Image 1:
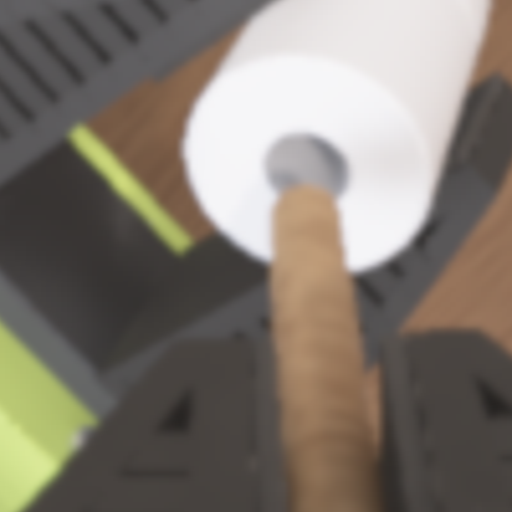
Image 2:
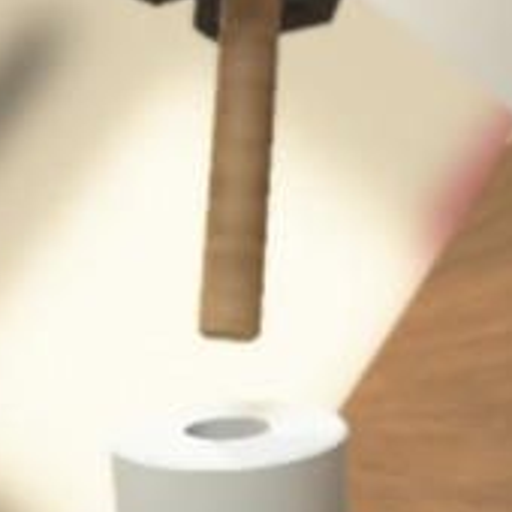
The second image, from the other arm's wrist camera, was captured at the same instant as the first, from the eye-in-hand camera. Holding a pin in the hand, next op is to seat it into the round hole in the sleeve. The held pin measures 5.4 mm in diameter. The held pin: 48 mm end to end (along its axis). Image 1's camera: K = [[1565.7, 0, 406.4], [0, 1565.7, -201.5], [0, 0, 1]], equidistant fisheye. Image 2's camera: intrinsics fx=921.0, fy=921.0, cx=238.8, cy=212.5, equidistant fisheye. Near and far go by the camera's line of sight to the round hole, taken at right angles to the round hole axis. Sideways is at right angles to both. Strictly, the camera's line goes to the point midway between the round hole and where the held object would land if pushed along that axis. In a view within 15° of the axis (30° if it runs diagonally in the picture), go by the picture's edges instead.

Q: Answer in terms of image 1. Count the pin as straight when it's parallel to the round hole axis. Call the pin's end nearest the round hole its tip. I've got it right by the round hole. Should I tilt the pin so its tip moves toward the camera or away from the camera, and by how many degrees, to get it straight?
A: Tip toward the camera, 10°
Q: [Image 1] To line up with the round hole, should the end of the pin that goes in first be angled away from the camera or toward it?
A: toward
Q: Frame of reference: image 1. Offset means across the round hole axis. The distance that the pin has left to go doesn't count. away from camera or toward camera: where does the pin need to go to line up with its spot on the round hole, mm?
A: away from camera, 1 mm
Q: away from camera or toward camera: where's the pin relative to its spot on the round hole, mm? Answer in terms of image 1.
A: toward camera, 1 mm
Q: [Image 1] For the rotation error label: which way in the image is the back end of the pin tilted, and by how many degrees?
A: Right, 13°
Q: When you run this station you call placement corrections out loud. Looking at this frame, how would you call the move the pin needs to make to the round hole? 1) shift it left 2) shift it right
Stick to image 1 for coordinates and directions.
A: 1
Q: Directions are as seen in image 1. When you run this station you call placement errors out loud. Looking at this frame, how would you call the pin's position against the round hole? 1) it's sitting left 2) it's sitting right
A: 2
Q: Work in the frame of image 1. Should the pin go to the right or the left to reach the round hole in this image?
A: The left
